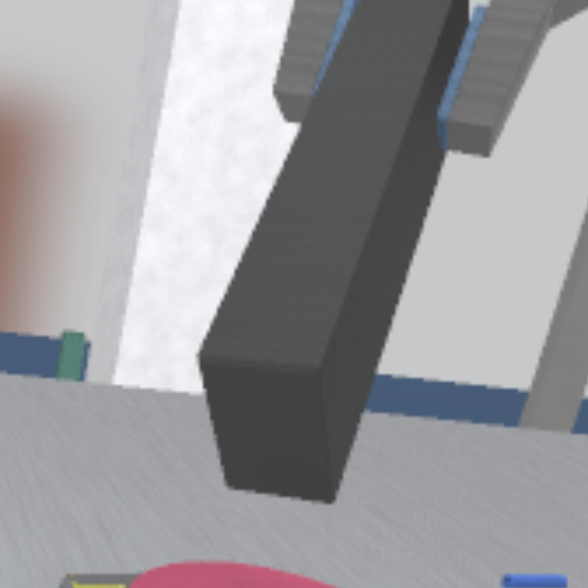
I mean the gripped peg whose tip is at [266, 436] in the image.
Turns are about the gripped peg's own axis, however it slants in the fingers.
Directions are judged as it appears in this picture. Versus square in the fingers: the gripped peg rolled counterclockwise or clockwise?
Counterclockwise

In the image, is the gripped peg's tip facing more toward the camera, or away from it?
Toward
